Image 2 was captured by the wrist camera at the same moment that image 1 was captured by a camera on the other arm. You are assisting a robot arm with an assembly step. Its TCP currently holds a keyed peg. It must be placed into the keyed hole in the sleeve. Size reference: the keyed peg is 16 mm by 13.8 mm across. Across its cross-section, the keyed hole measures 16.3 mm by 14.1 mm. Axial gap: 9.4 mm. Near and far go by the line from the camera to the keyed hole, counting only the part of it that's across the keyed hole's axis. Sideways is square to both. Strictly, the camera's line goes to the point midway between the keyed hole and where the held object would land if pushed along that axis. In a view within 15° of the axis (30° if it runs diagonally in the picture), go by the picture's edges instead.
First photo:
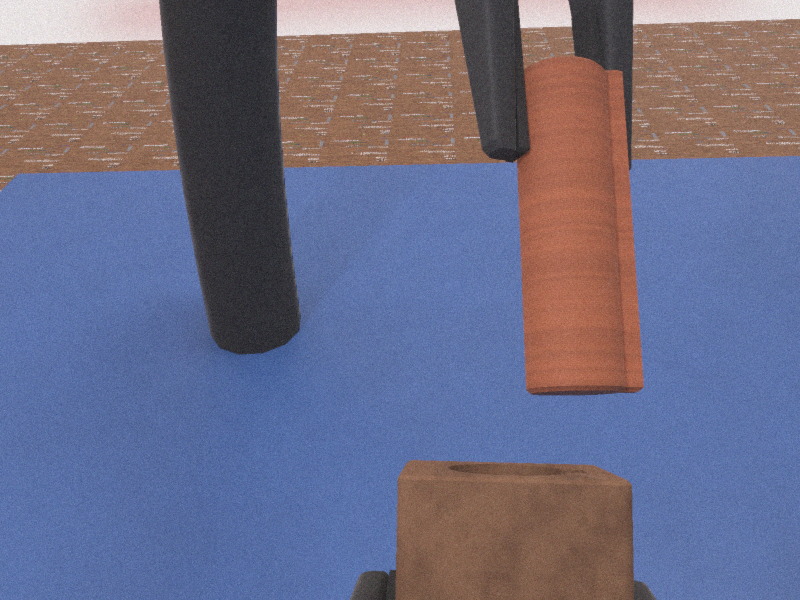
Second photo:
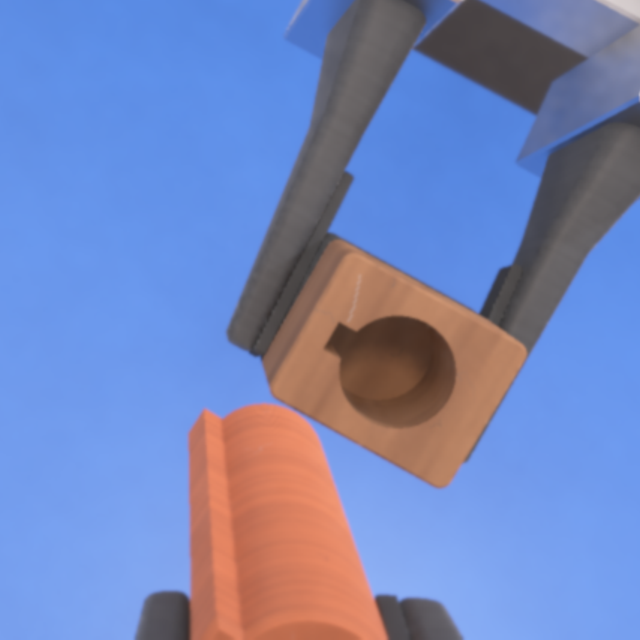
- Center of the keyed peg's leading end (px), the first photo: (575, 393)
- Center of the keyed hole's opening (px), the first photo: (506, 469)
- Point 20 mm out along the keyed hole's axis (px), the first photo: (507, 304)
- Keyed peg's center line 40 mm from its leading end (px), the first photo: (561, 126)
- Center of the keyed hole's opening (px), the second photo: (397, 372)
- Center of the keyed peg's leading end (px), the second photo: (263, 458)
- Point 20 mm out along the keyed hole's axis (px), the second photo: (433, 416)
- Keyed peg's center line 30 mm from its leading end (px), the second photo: (286, 582)
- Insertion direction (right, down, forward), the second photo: [0.08, -0.07, 0.99]
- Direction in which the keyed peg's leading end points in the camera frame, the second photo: [0.08, -0.14, 0.99]
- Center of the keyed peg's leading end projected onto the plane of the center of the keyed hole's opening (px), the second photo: (258, 435)
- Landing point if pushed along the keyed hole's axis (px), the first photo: (576, 461)
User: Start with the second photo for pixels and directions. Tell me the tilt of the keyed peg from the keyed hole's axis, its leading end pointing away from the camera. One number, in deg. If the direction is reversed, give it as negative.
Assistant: -3
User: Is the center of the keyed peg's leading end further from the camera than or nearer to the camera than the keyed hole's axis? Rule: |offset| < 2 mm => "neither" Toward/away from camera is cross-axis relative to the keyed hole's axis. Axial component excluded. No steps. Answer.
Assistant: neither
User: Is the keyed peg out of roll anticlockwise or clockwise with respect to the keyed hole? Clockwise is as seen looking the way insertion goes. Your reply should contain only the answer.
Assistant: Clockwise
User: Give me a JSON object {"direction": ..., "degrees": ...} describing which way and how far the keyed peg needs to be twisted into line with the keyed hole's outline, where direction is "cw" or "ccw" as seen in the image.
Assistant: {"direction": "ccw", "degrees": 2}
